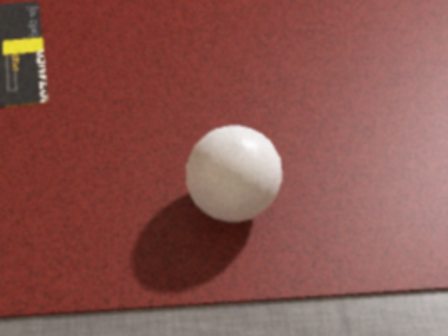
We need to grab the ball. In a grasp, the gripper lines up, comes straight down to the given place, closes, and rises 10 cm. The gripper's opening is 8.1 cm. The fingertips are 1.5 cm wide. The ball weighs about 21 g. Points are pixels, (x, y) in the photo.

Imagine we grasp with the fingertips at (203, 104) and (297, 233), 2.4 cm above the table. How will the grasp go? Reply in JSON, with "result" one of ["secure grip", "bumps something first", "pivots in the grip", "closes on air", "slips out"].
{"result": "secure grip"}
